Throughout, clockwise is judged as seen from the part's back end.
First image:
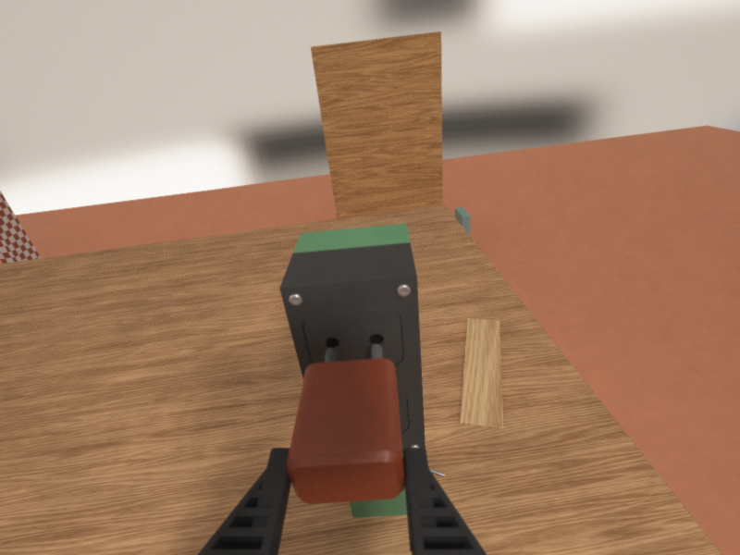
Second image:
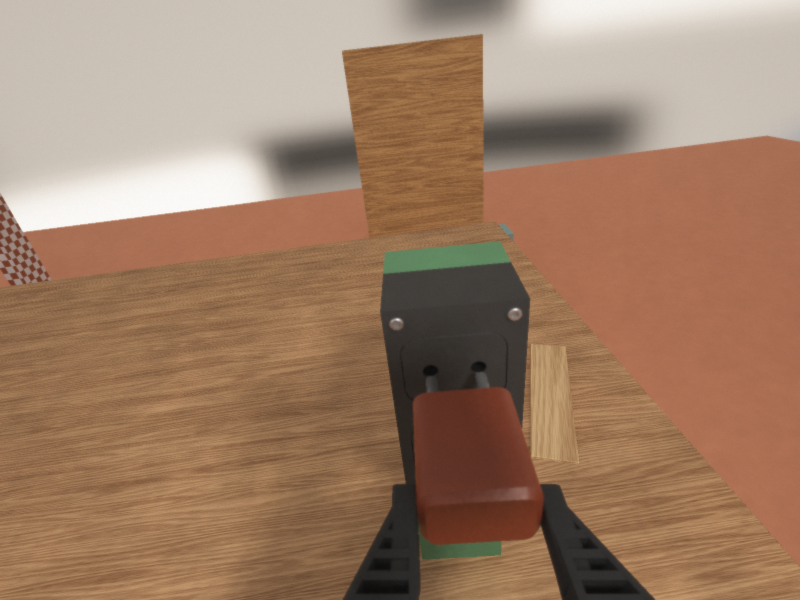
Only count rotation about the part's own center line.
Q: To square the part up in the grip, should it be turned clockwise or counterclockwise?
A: Clockwise
